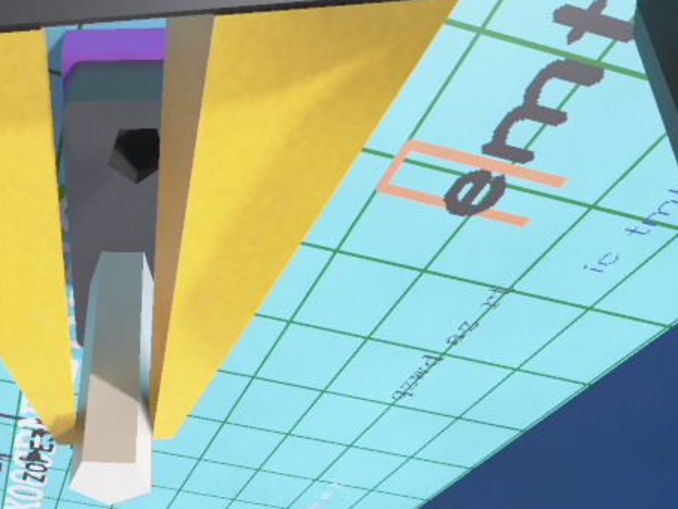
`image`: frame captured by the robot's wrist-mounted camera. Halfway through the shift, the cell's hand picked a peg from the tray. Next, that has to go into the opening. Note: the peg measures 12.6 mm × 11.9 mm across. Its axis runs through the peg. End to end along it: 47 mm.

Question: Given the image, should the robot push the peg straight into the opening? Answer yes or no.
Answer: No. Shift the peg 1.6 mm right and 3.4 mm closer to the camera. Then guide it straight in.
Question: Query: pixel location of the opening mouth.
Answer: (137, 154)
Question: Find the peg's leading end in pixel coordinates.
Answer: (122, 275)
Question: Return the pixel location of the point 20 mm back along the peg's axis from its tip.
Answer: (117, 350)
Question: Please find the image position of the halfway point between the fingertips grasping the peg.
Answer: (113, 430)
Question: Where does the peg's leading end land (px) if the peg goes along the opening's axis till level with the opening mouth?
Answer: (129, 169)
